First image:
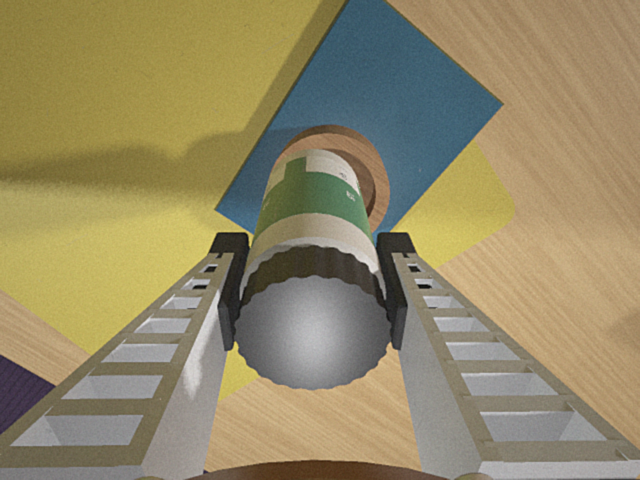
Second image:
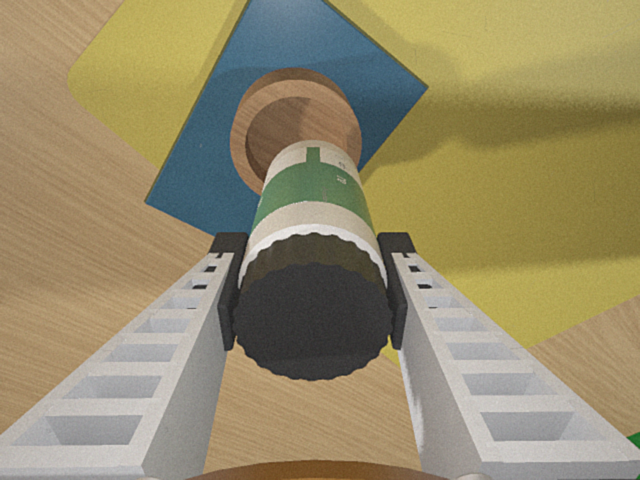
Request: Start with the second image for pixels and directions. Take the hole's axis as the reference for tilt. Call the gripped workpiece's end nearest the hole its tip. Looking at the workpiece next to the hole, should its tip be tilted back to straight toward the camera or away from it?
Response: Its tip should be tilted back toward the camera.

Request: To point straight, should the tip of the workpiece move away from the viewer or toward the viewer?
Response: toward

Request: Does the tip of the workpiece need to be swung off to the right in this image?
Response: No.

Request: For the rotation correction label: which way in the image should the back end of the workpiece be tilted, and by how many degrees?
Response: Right, 3°

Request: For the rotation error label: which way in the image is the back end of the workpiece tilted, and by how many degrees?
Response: Left, 3°

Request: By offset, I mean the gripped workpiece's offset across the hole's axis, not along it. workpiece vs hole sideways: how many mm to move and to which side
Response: 5.3 mm, left

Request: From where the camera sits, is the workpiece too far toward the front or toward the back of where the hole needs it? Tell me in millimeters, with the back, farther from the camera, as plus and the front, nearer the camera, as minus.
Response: +8.4 mm
